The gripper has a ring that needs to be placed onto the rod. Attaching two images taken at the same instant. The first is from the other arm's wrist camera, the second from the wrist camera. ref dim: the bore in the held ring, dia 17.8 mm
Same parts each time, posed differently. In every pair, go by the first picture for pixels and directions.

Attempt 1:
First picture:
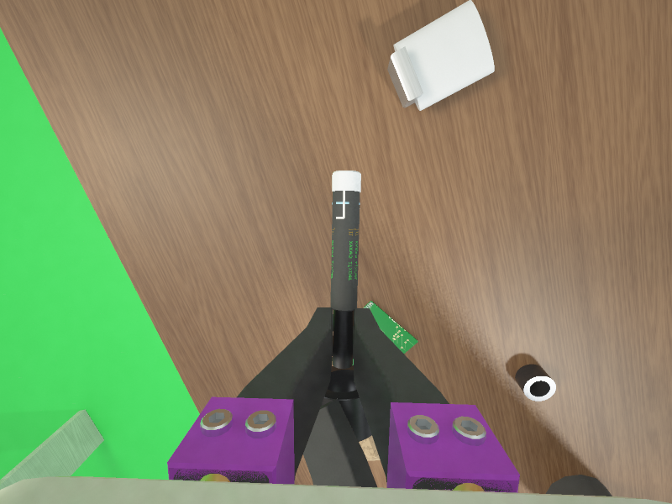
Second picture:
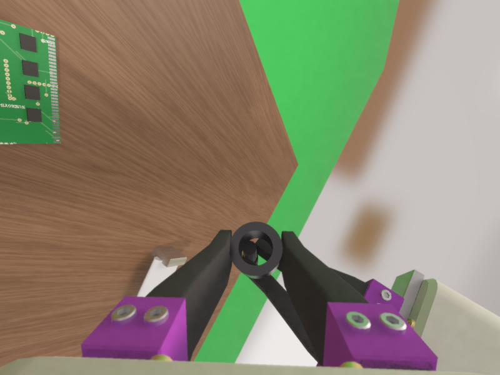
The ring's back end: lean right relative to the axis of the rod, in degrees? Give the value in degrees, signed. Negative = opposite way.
4.7
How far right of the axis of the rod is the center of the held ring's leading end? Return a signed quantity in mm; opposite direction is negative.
1
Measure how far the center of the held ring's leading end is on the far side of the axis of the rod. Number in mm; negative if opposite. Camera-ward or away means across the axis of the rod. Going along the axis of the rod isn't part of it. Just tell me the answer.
-6
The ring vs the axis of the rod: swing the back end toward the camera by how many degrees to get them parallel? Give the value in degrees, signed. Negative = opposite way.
0.5
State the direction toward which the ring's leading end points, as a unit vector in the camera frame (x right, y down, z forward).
[-0.06, -0.99, -0.10]

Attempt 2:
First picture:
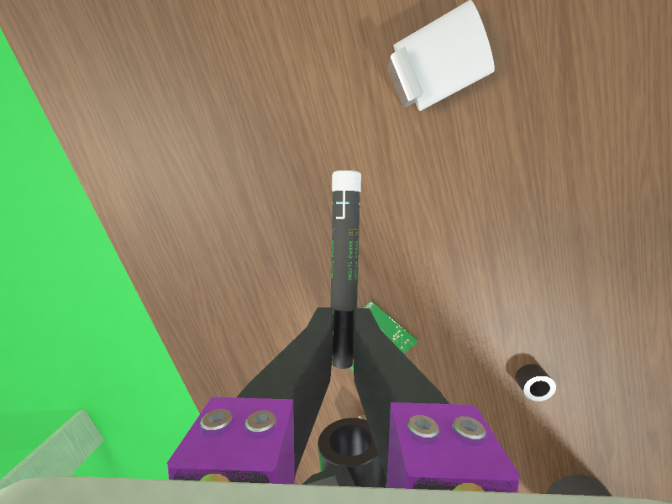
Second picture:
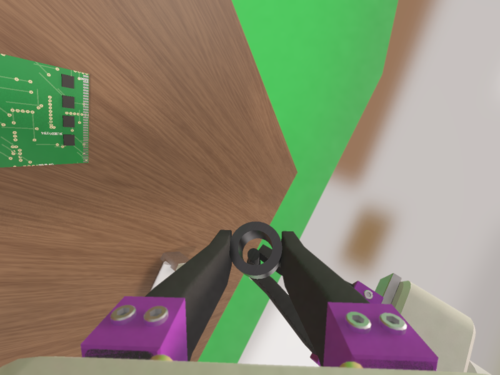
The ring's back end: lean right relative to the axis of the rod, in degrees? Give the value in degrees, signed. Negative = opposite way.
5.9
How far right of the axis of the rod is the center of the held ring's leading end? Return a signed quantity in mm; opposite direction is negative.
4
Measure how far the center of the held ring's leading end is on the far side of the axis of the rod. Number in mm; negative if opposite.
-6
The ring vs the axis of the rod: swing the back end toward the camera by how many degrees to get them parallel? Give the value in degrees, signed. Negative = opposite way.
1.9
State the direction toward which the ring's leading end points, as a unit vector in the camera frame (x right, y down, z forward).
[-0.09, -0.99, -0.13]

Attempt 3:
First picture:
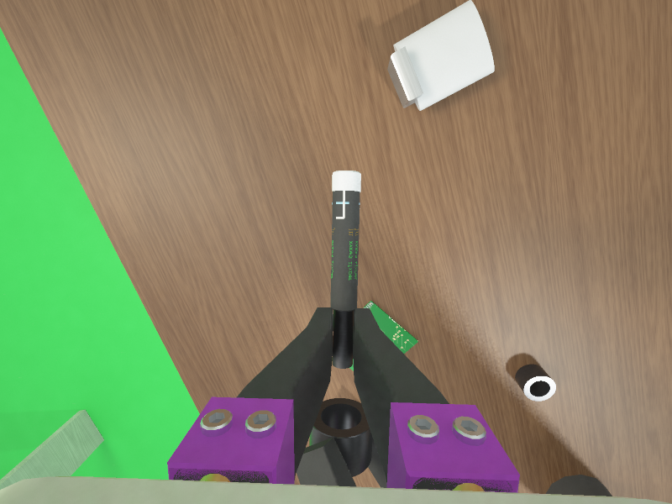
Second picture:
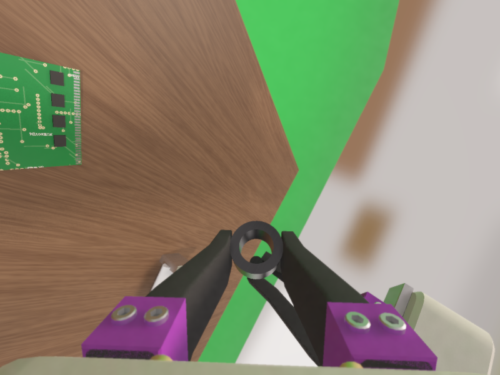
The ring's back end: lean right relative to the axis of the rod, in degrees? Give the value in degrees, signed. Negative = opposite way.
0.0
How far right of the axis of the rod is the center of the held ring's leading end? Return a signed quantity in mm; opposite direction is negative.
0
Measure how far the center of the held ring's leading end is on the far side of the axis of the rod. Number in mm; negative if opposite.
0
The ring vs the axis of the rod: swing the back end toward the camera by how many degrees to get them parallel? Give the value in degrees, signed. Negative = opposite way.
0.0
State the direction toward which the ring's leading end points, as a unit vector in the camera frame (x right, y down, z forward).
[0.02, -0.99, -0.10]

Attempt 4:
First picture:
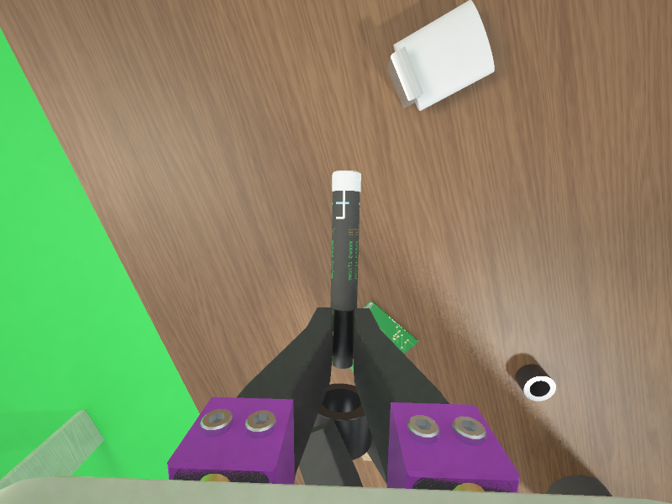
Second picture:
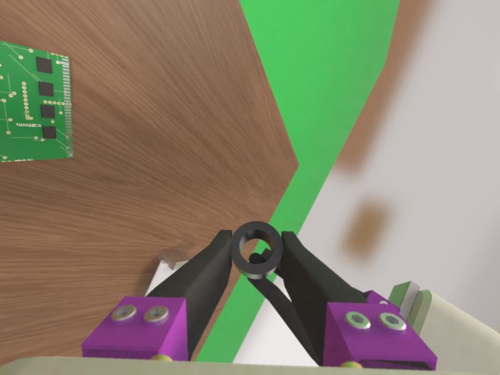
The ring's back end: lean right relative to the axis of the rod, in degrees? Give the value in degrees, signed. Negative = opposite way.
-0.2
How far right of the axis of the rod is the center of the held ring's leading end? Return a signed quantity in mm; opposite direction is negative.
0
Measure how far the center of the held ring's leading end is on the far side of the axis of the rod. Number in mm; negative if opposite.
0
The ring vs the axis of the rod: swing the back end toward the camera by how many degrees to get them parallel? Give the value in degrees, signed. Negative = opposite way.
-0.1
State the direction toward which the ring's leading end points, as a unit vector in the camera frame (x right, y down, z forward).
[0.02, -1.00, -0.10]
